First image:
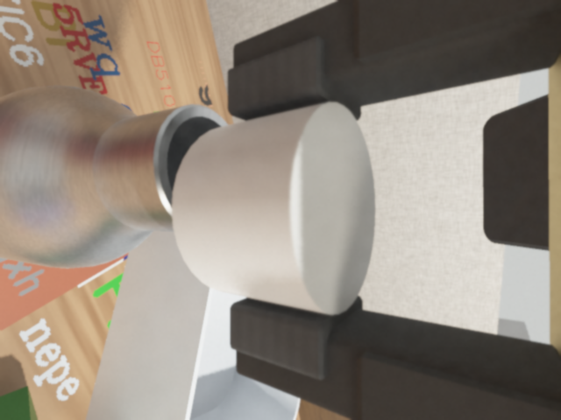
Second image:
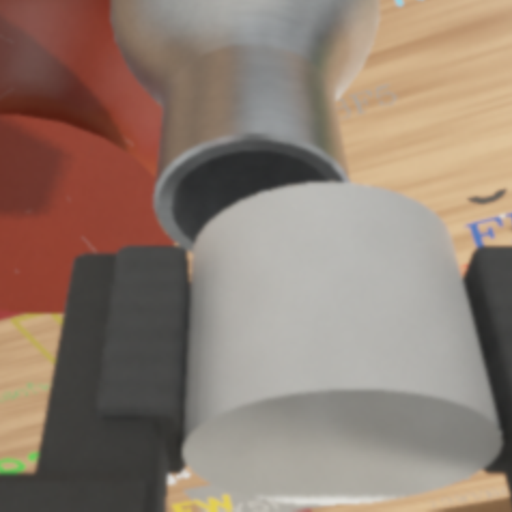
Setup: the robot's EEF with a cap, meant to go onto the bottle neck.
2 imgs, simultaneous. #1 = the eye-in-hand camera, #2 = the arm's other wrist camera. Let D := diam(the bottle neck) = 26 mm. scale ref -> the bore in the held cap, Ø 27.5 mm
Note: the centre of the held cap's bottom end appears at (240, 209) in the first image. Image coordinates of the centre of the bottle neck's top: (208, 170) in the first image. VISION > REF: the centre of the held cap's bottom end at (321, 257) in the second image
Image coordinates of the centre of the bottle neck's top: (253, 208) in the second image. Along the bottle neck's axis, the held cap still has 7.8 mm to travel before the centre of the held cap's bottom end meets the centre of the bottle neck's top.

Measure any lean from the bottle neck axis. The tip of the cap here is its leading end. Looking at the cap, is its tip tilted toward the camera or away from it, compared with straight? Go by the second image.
toward

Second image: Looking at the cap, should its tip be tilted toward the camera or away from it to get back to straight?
away
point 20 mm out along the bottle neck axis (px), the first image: (297, 163)
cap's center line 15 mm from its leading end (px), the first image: (309, 208)
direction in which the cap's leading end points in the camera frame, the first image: [-0.83, 0.01, 0.56]
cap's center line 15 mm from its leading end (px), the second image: (333, 388)
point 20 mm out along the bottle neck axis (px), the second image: (259, 357)
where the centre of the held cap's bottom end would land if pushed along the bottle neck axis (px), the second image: (314, 206)
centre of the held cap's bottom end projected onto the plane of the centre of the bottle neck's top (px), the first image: (209, 209)

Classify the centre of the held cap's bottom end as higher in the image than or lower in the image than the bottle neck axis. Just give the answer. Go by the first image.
lower
